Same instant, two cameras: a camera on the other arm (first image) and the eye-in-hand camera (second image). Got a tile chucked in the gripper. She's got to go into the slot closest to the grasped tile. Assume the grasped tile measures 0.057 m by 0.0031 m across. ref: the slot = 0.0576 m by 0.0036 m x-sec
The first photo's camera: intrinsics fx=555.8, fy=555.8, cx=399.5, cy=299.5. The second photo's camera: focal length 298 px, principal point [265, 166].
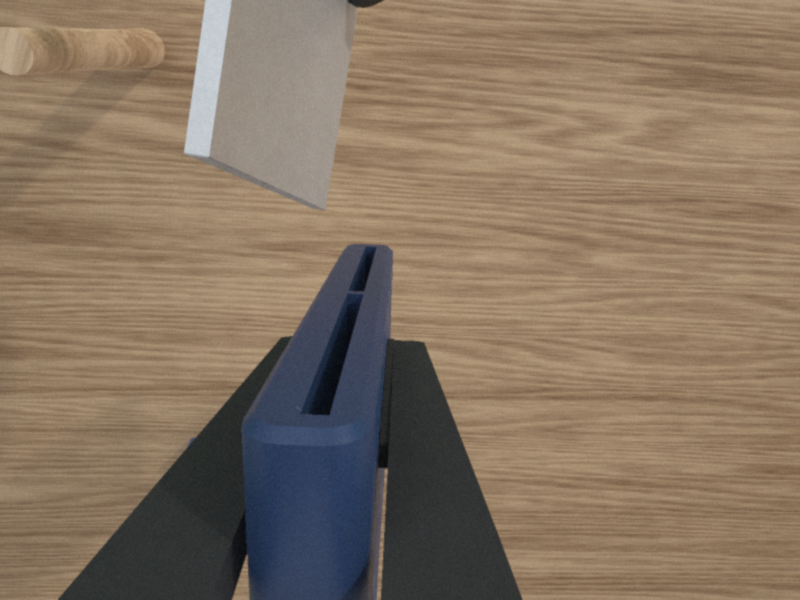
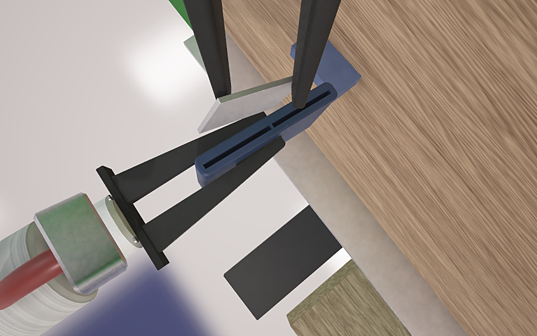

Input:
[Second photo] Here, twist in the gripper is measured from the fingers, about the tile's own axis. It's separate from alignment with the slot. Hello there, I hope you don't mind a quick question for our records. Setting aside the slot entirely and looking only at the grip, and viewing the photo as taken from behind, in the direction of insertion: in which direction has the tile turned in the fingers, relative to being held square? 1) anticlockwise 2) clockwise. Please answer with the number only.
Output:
1

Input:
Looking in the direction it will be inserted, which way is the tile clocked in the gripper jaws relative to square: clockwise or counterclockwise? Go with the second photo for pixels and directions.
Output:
Counterclockwise

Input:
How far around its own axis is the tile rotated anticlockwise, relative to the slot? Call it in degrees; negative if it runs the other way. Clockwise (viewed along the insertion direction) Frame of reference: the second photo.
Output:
-7

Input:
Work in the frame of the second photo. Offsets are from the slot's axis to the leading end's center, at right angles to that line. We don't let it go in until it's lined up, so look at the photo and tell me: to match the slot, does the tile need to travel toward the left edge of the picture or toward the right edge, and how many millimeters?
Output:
Toward the right edge, 6.0 mm

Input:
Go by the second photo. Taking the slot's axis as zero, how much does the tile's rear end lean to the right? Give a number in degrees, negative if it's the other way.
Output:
13

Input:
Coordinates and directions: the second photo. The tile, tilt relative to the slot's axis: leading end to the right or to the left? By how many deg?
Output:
13° left

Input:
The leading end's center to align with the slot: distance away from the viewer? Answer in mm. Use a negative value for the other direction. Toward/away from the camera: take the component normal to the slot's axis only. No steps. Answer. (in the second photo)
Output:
-10.7

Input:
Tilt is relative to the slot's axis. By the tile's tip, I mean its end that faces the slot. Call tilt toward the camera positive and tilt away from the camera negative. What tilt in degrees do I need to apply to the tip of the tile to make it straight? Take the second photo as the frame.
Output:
-4°
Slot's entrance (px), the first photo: [341, 336]
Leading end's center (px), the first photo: [276, 191]
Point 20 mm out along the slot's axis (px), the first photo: [341, 220]
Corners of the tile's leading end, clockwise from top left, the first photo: [183, 154], [208, 158], [325, 210], [311, 208]
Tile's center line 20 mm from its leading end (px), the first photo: [294, 70]
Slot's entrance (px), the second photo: [238, 146]
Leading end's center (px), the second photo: [237, 118]
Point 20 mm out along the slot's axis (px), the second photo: [241, 137]
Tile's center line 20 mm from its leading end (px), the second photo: [248, 106]
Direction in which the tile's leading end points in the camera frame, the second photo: [-0.41, 0.21, 0.89]
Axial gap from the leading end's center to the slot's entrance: 24.0 mm
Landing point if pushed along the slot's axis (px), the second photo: [234, 130]
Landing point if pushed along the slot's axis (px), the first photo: [279, 326]
